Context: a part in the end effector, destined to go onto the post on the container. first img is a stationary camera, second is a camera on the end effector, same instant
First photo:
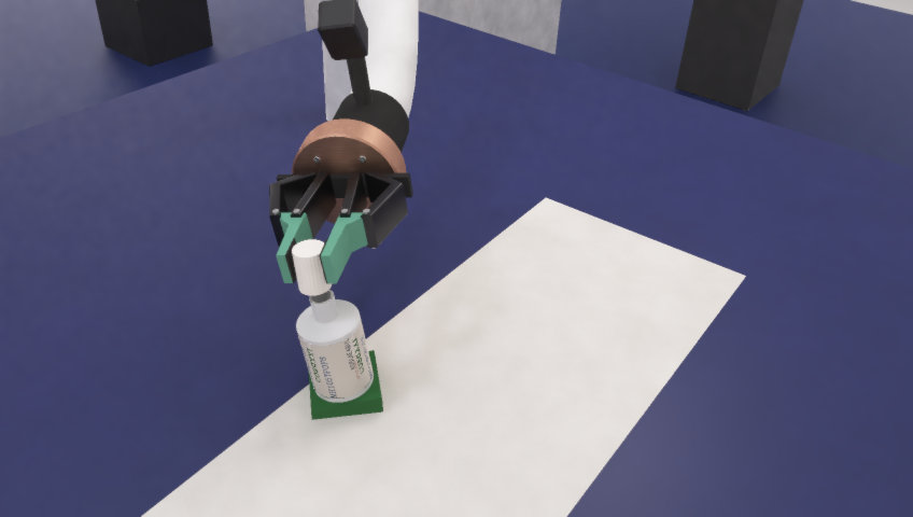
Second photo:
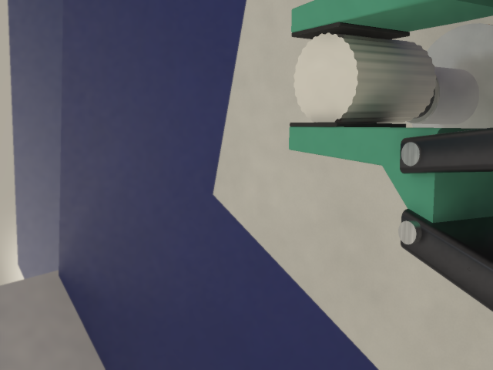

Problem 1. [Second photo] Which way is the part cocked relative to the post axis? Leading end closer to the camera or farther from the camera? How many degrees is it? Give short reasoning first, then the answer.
If it were straight, the part would be seen about 43° from end-on
It's seen about 38° from end-on
Its tail end leans 43 - 38 = 5° closer to the camera, so its leading end points farther from the camera
Answer: farther, 5°
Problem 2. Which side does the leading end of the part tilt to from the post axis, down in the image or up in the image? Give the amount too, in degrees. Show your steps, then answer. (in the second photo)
Leading end at (401, 82)
20 mm back along its center line: (350, 80)
If it were straight, that would be at (345, 78)
The difference has a component of 2.0 px down in the image
At about 4.03 px/mm, that's 2.0 / 4.03 = 0.5 mm
Its tail end leans asin(0.5 / 20) = 1° that way, so its leading end points up in the image
Answer: up, 1°
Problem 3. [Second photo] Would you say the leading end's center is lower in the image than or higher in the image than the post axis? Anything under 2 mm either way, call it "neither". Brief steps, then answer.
Leading end at (401, 82), post at (415, 94)
Gap along the axis ≈ 7.3 mm
Pushed straight on, it lands at (419, 83)
Its miss has a component of 11.2 px up in the image
Scale that way ≈ 3.63 px/mm
Offset = 11.2 / 3.63 = 3.1 mm
Answer: higher
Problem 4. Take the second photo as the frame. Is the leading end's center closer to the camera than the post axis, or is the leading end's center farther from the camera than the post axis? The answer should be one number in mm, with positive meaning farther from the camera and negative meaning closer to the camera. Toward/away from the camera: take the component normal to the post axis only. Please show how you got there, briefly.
The second photo: leading end at (401, 82), post at (415, 94)
The first photo: leading end at (315, 286), post at (321, 296)
Let g be the gap along the axis, d the offset away from the second photo's camera, and s the offset downward in the second photo
s ≈ -3.1 mm
In the second photo it looks 4.0 mm out along the axis: 0.67 g + 0.75 d + 0.01 s = 4.0
In the first photo it looks 7.3 mm out along the axis: 0.79 g - 0.53 d - 0.32 s = 7.3
Solving: g = 7.2 mm, d = -1.1 mm
Answer: -1.1
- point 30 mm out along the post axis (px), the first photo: (312, 260)
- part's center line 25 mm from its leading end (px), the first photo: (309, 254)
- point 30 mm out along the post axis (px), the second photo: (333, 89)
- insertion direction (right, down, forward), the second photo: [0.85, -0.04, 0.52]
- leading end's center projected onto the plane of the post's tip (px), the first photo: (317, 294)
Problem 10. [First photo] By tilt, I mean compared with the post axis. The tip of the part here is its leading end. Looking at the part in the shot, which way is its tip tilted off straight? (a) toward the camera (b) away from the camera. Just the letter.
a
